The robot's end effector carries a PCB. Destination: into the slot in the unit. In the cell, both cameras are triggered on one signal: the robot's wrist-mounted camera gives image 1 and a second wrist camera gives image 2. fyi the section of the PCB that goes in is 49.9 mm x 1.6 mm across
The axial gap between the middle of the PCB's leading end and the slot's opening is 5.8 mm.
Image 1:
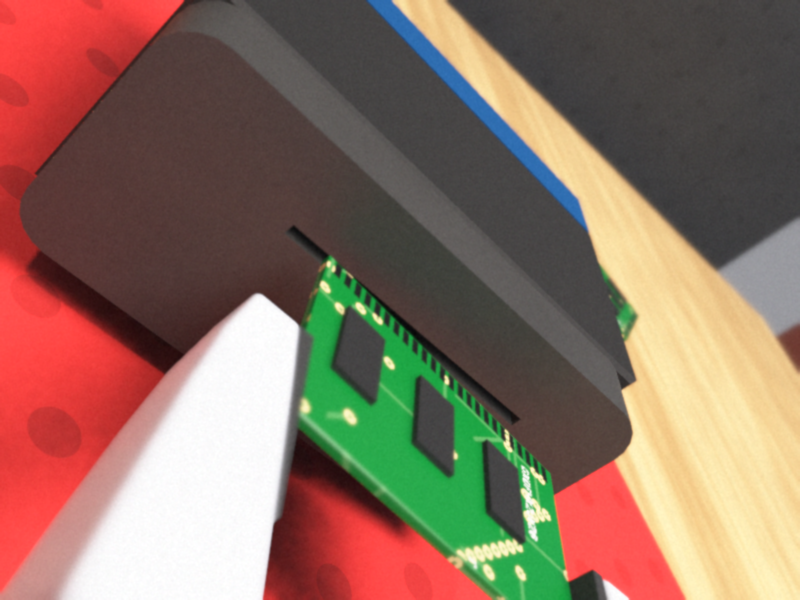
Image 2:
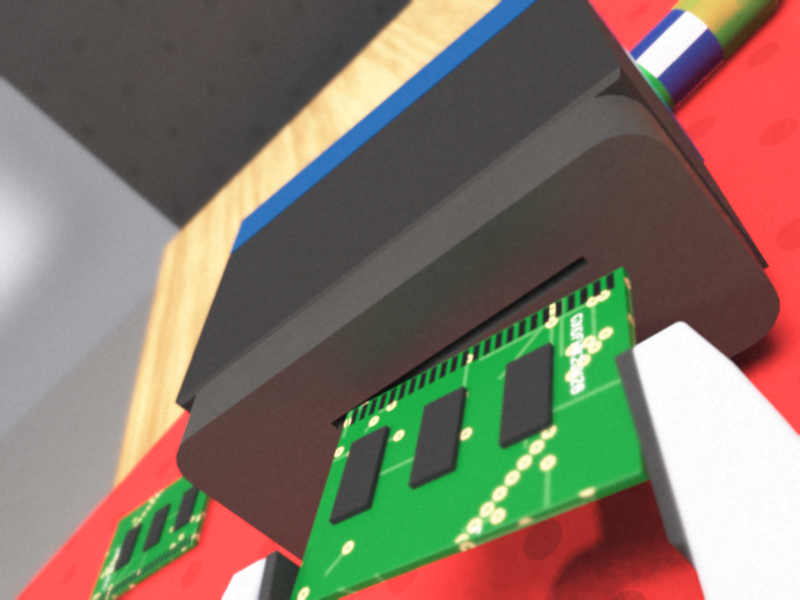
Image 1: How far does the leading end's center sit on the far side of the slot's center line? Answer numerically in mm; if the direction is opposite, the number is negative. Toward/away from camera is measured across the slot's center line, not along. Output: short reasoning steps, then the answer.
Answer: Image 1: leading end at (442, 373), slot at (411, 333)
Image 2: leading end at (475, 349), slot at (450, 349)
Let g be the gap along the axis, d the offset away from image 1's camera, and s the offset to the right in image 1
s ≈ 4.7 mm
In image 1 it looks 5.9 mm out along the axis: 0.6 g + 0.8 d - 0.02 s = 5.9
In image 2 it looks 3.6 mm across the axis (right is positive): 1.0 d + 0.09 s = 3.6
Solving: g = 5.8 mm, d = 3.2 mm
Final answer: 3.2
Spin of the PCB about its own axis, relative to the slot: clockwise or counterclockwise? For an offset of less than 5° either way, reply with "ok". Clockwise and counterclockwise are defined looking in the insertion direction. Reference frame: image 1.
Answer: ok
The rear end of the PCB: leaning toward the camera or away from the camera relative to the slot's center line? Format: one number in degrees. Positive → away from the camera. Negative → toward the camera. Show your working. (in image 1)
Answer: If it were straight, the PCB would be seen about 40° from end-on
It's seen about 32° from end-on
Its rear end leans 40 - 32 = 8° toward the camera, so its leading end points away from the camera
Final answer: -8
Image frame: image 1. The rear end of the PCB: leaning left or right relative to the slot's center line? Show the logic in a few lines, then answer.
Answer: Leading end at (442, 373)
30 mm back along its center line: (440, 508)
If it were straight, that would be at (447, 533)
The difference has a component of 6.7 px left
At about 8.43 px/mm, that's 6.7 / 8.43 = 0.8 mm
Its rear end leans asin(0.8 / 30) = 2° that way, so its leading end points right
Final answer: Left
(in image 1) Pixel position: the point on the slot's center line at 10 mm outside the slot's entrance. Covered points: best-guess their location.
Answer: (410, 375)
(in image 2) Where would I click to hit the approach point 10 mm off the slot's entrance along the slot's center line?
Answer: (452, 392)
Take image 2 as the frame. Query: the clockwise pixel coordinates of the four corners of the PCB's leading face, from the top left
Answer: (350, 410), (618, 267), (625, 276), (357, 416)
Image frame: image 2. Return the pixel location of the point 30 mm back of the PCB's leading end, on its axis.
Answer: (452, 509)
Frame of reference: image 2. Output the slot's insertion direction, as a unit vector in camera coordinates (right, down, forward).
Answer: [0.03, -0.57, 0.82]
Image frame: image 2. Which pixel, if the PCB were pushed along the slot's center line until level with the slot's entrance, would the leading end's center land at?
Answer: (473, 326)
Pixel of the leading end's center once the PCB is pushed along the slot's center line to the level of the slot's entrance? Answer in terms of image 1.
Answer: (442, 349)
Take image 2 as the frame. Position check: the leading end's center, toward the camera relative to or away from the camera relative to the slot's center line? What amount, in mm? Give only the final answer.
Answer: Toward, 4.3 mm
